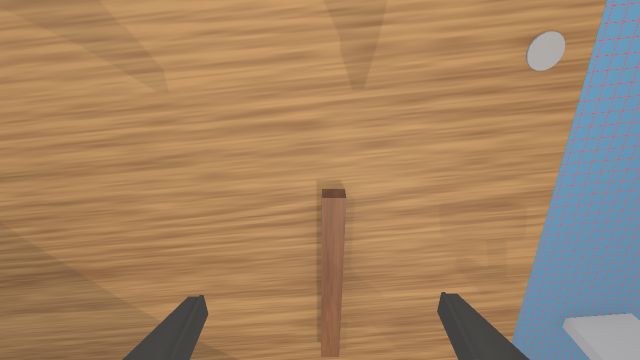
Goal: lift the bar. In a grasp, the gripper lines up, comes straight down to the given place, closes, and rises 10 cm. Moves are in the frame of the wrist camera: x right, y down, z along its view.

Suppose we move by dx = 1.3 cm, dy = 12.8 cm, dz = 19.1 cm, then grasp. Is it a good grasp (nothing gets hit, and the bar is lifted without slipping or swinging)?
Yes
